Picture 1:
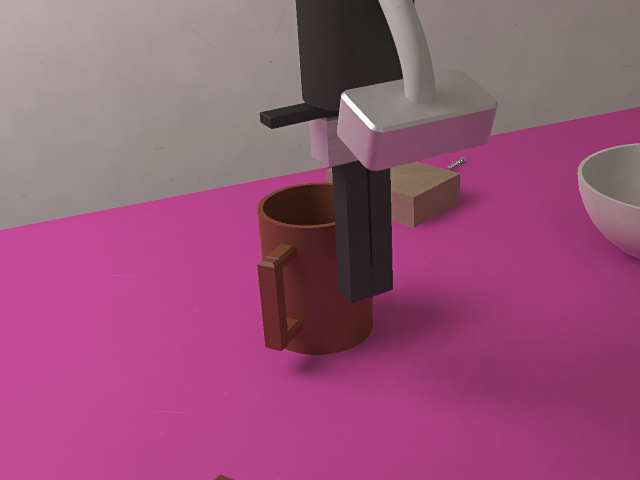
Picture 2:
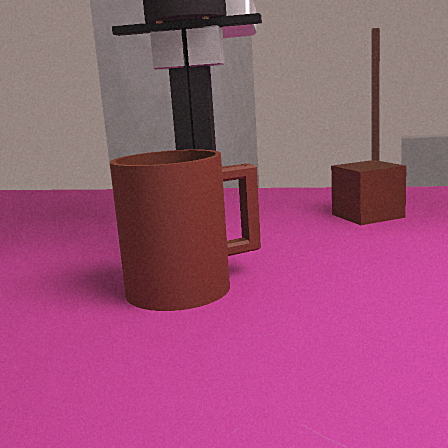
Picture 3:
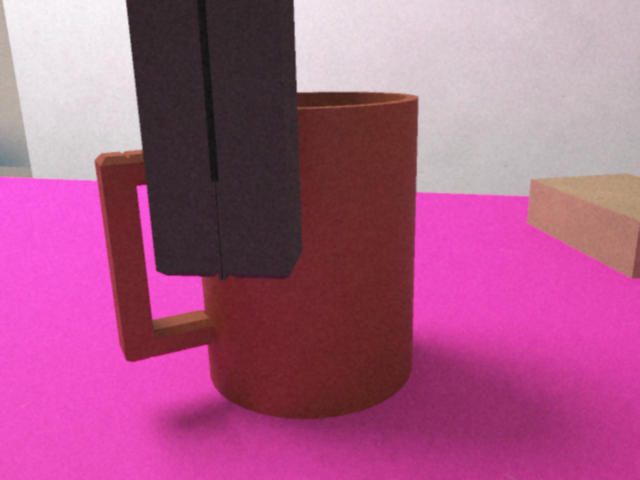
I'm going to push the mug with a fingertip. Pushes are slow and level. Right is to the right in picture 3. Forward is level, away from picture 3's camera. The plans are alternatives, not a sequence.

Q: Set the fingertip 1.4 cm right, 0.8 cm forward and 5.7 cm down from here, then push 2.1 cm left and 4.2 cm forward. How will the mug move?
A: It slides, and turns clockwise by about 15° (seen from above).

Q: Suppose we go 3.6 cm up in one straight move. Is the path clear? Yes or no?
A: Yes

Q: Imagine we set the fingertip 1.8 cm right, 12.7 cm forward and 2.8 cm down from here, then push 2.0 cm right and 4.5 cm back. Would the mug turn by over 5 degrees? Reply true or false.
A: true

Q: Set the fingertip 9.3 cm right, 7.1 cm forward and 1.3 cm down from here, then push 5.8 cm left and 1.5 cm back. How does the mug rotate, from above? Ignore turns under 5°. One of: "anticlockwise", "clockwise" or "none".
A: clockwise

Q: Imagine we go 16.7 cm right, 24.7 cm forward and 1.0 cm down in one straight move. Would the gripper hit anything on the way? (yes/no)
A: yes

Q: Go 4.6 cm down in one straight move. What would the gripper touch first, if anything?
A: Nothing

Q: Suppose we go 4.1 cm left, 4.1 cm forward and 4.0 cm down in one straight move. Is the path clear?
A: No.
